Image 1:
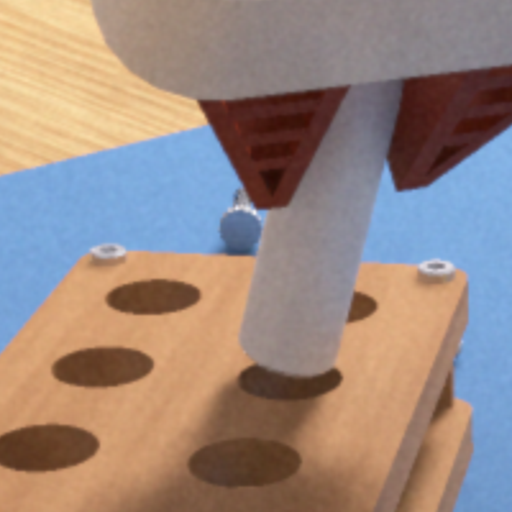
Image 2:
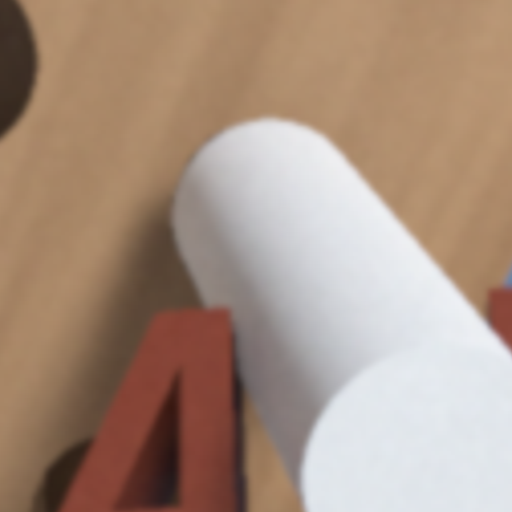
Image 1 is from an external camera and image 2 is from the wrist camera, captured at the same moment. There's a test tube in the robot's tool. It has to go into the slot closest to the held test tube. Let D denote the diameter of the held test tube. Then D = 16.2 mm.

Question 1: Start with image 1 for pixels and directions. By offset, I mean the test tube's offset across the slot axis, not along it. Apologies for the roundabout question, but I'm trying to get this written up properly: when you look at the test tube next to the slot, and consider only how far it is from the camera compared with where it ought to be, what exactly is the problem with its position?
It's too far from the camera

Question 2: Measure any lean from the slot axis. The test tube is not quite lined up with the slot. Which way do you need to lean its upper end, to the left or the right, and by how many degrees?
To the left, 14°

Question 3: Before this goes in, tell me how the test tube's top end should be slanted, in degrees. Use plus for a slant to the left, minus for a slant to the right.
+14°

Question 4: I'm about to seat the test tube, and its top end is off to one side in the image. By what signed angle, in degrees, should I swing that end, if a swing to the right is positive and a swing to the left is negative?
-14°

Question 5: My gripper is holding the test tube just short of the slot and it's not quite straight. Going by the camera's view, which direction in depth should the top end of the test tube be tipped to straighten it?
Away from the camera

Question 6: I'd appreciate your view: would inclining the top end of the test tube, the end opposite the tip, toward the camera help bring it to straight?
No

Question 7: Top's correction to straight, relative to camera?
6° away from the camera.
